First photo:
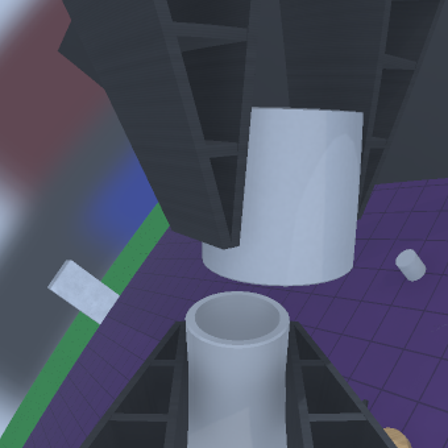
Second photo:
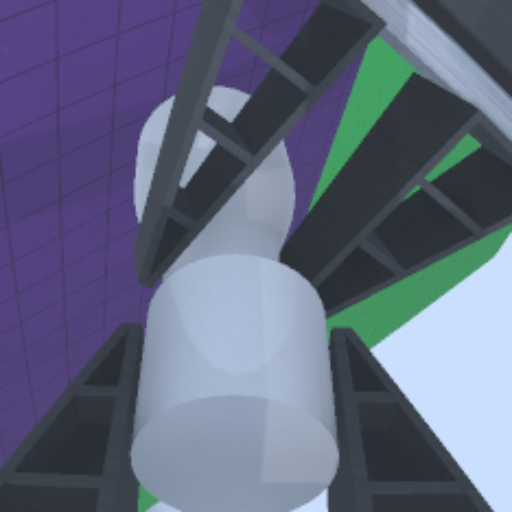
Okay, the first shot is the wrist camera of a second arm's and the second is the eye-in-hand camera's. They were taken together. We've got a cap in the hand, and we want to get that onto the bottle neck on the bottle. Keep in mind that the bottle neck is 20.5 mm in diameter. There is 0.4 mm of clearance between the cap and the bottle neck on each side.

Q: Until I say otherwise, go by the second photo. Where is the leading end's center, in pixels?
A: [236, 322]
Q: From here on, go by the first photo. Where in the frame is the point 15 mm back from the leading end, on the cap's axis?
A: [280, 167]
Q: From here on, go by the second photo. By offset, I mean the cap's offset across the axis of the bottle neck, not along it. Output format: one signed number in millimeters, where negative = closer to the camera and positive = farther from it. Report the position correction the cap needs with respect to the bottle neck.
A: 10.9
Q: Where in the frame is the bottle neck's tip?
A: [224, 314]
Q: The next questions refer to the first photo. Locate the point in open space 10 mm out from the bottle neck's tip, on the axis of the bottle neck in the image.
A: [237, 270]
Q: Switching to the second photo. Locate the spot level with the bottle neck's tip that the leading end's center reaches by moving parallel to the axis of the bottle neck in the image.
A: [229, 257]
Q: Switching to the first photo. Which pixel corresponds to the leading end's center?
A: [277, 259]
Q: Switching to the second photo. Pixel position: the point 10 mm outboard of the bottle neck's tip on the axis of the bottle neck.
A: [228, 353]
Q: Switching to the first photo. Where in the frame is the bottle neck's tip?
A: [237, 315]
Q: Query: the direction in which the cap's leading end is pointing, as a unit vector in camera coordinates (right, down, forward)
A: [0.01, 0.87, 0.49]
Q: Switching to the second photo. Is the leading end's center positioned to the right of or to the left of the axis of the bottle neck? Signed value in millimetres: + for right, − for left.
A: 1.6
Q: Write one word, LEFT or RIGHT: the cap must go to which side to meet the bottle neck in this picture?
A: LEFT
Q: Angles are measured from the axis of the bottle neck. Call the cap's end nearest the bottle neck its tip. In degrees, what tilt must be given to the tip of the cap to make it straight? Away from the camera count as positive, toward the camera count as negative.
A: +5°
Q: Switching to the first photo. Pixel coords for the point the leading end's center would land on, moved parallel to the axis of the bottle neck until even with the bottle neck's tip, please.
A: [273, 342]
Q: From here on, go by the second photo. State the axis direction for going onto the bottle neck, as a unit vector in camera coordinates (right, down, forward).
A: [-0.05, -0.64, 0.77]
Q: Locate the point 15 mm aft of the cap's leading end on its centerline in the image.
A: [235, 405]
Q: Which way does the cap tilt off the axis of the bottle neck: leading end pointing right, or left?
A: Right
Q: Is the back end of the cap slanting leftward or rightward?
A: It slants leftward.
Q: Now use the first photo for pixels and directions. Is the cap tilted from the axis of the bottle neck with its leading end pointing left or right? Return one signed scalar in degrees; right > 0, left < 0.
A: 1
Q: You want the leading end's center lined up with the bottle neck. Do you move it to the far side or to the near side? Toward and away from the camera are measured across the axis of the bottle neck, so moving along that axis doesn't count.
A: Far side
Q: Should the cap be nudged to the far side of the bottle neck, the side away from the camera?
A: Yes
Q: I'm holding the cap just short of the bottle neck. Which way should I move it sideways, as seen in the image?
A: Left.
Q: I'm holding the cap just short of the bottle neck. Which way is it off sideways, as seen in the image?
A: Right.
